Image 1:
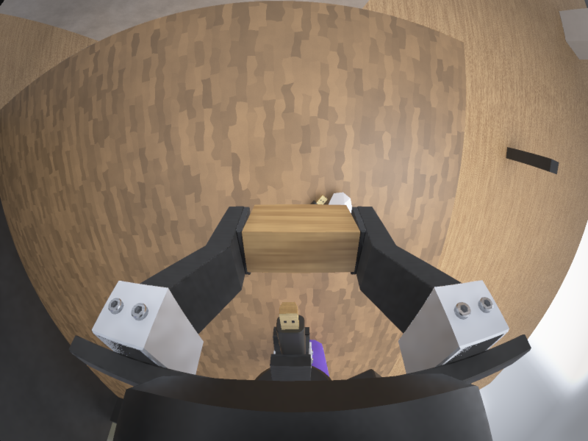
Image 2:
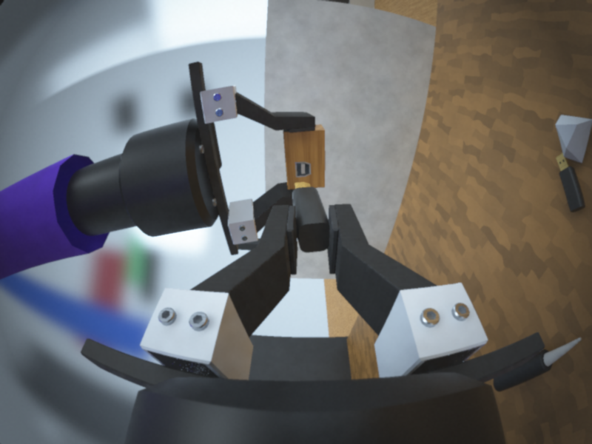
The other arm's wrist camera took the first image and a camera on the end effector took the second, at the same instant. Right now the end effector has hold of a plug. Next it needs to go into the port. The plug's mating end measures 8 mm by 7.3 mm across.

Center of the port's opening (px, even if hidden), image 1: [286, 256]
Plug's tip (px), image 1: [288, 307]
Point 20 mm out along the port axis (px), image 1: [287, 294]
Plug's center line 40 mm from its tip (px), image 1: [293, 351]
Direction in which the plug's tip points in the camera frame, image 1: [-0.04, -0.88, -0.48]
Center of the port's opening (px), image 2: [303, 169]
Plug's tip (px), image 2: [302, 189]
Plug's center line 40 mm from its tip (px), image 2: [314, 236]
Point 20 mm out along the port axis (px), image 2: [305, 183]
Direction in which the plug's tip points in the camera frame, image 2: [-0.10, -0.55, 0.83]
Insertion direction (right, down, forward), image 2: [-0.05, -0.59, 0.81]
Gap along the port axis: 26 mm
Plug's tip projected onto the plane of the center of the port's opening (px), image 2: [300, 169]
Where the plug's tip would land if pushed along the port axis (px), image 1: [286, 259]
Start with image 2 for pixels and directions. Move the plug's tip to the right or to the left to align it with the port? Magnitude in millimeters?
Right, 2 mm
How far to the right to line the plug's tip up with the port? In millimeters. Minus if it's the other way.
2
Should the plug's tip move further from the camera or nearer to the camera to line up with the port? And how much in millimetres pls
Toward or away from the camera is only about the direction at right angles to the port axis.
0 mm
